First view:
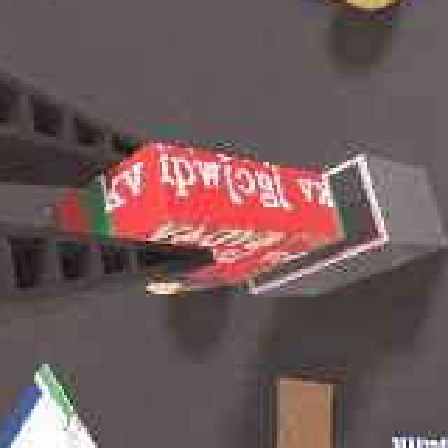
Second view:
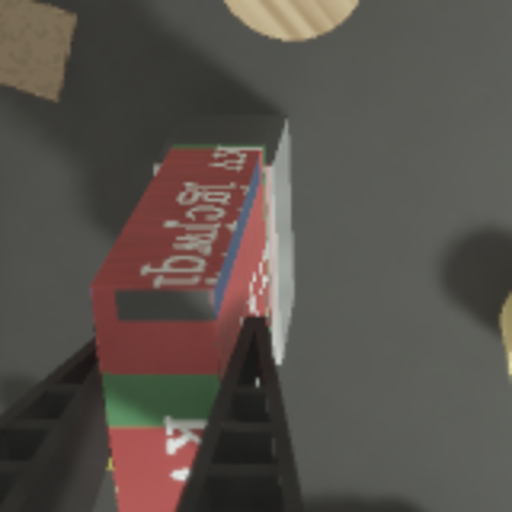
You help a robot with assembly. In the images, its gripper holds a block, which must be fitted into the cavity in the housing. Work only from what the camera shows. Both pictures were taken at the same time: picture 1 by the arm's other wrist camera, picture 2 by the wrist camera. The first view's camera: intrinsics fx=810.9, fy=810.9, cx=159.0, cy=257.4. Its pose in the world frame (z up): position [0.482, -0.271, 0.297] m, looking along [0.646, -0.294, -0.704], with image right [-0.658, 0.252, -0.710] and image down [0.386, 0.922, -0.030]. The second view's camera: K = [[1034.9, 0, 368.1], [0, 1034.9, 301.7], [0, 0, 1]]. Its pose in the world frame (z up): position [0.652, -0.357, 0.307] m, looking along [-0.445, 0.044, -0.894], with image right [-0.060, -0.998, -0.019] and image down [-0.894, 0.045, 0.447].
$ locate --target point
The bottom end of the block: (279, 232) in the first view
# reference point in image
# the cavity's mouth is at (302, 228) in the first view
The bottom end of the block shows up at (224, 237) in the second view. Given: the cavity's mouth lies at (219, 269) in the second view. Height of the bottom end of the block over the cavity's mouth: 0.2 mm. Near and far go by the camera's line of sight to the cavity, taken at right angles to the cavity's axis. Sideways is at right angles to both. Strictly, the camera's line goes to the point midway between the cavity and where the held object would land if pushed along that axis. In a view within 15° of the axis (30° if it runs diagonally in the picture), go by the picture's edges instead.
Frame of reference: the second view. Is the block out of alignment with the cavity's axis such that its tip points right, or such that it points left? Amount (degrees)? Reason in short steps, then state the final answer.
Tip at (224, 237)
50 mm back along its center line: (171, 387)
If it were straight, that would be at (168, 388)
The difference has a component of 1.9 px right
At about 7.85 px/mm, that's 1.9 / 7.85 = 0.2 mm
Its rear end leans asin(0.2 / 50) = 0° that way
Answer: 0°
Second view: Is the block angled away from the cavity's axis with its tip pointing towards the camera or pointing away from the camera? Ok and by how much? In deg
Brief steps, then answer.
Tip at (224, 237)
50 mm back along its center line: (171, 387)
If it were straight, that would be at (168, 388)
The difference has a component of 1.7 px towards the camera
At about 6.55 px/mm, that's 1.7 / 6.55 = 0.3 mm
Its rear end leans asin(0.3 / 50) = 0° that way
Answer: 0°
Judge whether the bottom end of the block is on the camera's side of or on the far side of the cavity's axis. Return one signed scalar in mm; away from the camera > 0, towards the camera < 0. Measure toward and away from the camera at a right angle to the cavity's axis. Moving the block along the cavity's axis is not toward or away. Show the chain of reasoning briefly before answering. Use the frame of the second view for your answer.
The second view: tip at (224, 237), cavity at (219, 269)
The first view: tip at (279, 232), cavity at (302, 228)
Let g be the gap along the axis, d the offset away from the second view's camera, and s the offset to the right in the second view
s ≈ -1.1 mm
In the second view it looks -5.5 mm out along the axis: 0.44 g + 0.9 d + 0.01 s = -5.5
In the first view it looks 5.2 mm out along the axis: 0.58 g - 0.81 d + 0.06 s = 5.2
Solving: g = 0.3 mm, d = -6.3 mm
Answer: -6.3
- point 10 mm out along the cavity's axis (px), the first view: (276, 225)
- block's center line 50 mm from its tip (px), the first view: (120, 217)
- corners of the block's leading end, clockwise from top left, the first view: (221, 228), (328, 175), (346, 238), (235, 284)
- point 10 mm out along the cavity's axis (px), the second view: (210, 294)
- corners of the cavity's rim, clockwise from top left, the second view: (161, 171), (265, 172), (273, 358), (178, 357)
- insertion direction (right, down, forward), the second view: [0.02, -0.45, 0.89]
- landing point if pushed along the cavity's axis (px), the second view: (224, 236)
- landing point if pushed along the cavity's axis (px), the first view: (280, 232)
